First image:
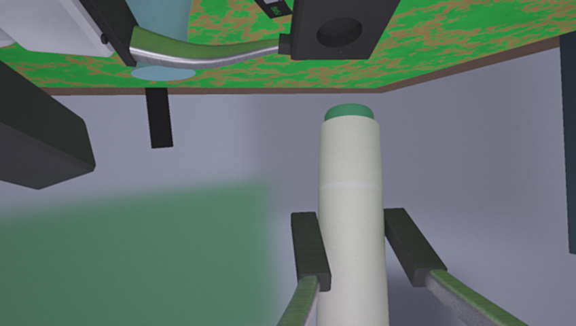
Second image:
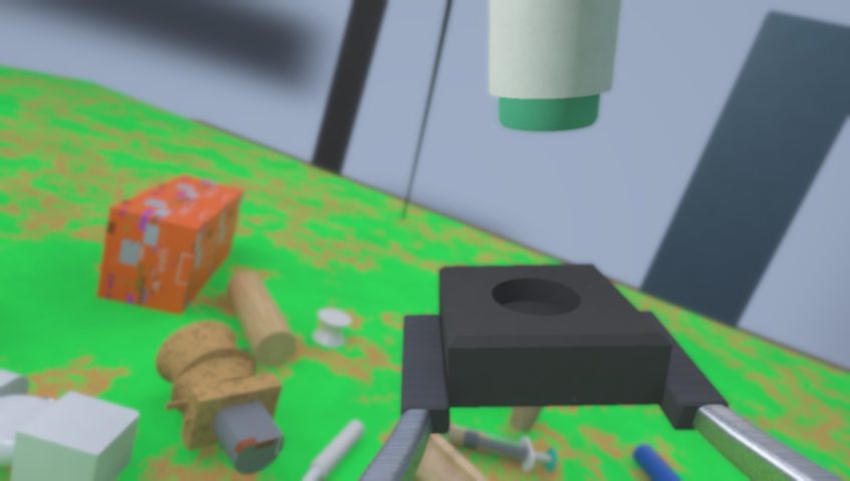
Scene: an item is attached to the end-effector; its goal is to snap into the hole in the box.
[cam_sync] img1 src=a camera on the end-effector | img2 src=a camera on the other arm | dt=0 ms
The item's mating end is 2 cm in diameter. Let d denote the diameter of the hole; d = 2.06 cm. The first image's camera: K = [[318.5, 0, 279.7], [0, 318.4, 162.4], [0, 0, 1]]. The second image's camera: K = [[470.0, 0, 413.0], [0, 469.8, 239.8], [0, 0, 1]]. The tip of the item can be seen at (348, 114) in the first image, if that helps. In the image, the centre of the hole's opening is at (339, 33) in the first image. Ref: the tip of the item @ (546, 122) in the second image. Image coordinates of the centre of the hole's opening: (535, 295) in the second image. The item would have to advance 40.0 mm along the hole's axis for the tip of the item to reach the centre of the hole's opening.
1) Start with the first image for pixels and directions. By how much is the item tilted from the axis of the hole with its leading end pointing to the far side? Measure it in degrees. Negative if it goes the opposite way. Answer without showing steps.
+4
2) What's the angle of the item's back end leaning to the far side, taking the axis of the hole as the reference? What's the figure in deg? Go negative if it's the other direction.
-4
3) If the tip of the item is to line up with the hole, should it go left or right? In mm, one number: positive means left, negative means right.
+0.2
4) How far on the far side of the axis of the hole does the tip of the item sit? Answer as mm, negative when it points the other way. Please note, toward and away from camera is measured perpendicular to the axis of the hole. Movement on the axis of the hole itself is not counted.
0.0
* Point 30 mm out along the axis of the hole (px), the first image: (345, 93)
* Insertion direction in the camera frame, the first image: [-0.04, -0.96, 0.27]
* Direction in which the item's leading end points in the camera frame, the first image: [0.06, -0.95, 0.32]
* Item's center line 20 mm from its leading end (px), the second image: (552, 17)
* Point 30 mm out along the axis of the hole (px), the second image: (544, 169)
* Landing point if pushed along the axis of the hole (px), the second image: (534, 294)
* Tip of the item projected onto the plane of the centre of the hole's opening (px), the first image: (339, 33)
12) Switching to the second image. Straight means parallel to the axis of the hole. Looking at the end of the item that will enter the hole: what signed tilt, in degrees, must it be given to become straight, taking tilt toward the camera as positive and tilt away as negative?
6°
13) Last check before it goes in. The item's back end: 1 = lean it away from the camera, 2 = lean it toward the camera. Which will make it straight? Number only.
1
